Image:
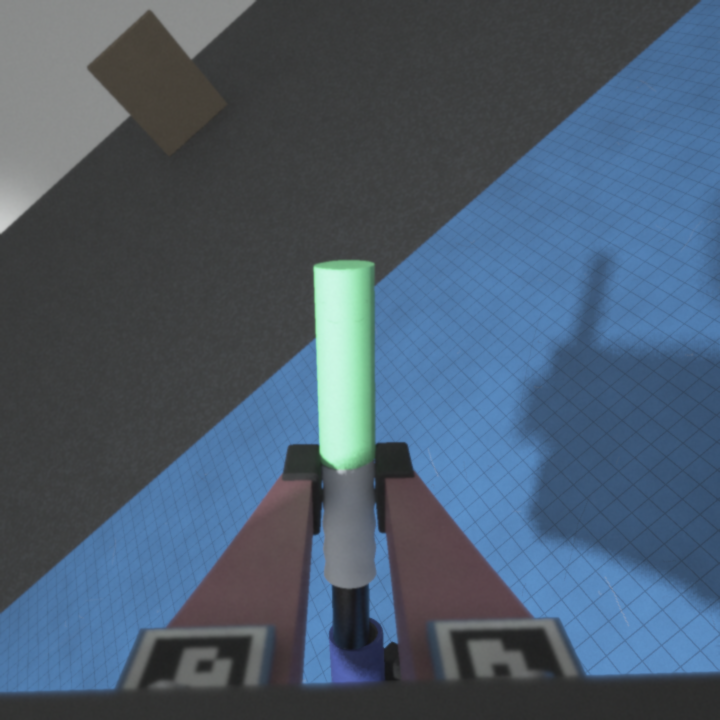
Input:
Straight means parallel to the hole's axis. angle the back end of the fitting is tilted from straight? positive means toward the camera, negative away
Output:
+2°

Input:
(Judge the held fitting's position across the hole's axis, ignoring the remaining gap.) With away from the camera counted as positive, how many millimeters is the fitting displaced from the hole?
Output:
-3 mm

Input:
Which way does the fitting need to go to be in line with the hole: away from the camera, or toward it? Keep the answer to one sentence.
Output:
It needs to go away from the camera.

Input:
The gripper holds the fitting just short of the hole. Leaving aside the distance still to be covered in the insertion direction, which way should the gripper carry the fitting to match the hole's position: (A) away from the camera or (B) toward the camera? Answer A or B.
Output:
A

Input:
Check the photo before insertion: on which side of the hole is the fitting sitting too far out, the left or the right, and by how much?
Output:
The left, 1 mm

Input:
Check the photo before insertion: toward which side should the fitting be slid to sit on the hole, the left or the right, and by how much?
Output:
The right, 1 mm

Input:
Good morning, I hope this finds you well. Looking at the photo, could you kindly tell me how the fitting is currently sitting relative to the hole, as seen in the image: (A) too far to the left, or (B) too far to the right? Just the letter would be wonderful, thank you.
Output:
A
